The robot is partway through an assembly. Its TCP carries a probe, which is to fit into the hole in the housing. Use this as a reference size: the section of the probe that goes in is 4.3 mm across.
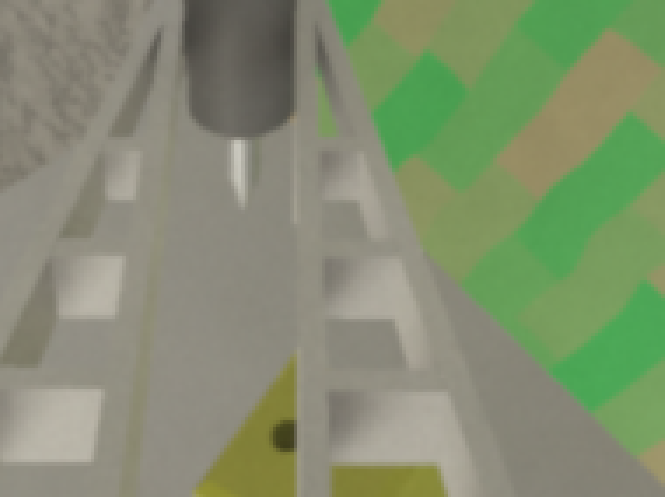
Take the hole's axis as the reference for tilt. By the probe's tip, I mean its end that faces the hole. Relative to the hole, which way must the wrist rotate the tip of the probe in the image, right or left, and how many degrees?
Right, 9 degrees

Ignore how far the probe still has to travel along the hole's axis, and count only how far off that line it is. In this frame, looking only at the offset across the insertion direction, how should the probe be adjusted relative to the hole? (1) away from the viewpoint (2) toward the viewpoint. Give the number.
2

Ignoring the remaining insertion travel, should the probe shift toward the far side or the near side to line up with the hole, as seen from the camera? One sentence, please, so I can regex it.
It should shift toward the near side.

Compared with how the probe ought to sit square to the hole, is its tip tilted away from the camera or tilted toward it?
Toward it

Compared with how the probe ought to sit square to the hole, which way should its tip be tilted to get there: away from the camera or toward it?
Away from the camera
